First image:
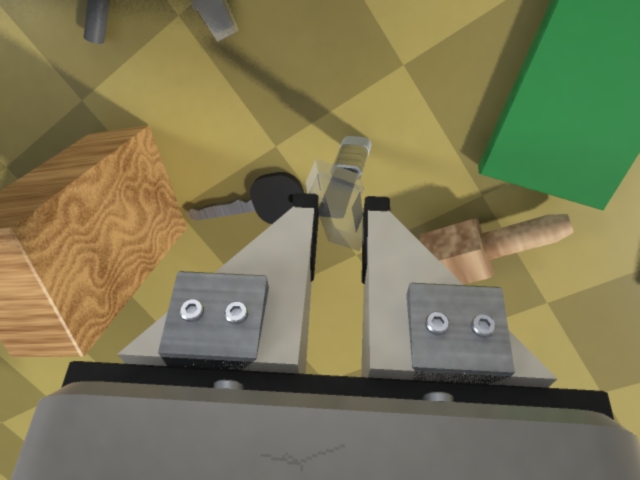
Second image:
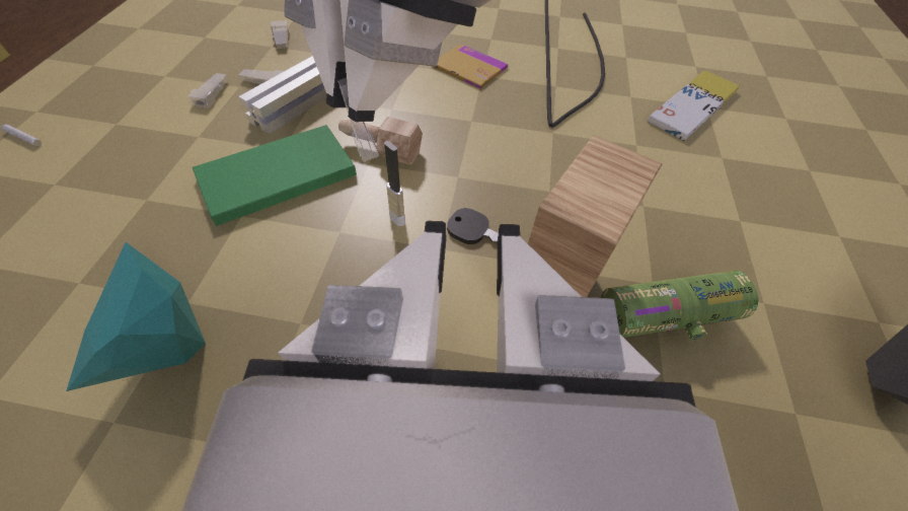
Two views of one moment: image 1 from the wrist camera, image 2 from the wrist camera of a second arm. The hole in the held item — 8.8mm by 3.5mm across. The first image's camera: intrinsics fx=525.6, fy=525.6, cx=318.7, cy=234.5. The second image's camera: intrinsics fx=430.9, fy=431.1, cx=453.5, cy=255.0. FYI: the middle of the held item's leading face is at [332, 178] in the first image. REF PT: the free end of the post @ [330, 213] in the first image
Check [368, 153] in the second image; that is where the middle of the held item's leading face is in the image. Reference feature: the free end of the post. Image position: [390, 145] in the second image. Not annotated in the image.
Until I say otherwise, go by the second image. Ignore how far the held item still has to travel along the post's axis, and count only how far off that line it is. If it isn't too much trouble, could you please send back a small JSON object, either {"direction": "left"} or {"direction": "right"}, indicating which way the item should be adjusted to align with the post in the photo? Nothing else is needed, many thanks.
{"direction": "right"}
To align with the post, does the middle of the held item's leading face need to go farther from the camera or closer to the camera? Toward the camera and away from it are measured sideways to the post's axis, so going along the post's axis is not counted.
Farther
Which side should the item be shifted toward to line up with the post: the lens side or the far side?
the far side
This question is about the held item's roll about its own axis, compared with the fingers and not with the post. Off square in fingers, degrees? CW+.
+21.7°
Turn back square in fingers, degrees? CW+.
-21.7°
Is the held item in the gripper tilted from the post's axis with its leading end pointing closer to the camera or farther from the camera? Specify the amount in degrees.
Closer, 12.2 deg
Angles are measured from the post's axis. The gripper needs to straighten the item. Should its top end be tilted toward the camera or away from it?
toward
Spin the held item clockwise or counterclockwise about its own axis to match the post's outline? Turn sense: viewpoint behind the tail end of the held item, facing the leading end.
Counterclockwise
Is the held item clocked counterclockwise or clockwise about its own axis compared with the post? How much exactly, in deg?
Clockwise, 21.7 deg
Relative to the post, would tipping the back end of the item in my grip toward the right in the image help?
Yes
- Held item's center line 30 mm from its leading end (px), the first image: [345, 232]
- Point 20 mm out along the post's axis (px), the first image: [317, 250]
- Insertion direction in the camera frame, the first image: [0.20, -0.52, 0.83]
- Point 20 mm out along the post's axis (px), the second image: [387, 109]
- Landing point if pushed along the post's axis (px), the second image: [369, 156]
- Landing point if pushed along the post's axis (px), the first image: [333, 175]
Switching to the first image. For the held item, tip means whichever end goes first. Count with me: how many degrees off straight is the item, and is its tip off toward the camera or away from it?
6.8 degrees, away from the camera.
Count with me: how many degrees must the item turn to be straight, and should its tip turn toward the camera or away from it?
6.8 degrees, toward the camera.
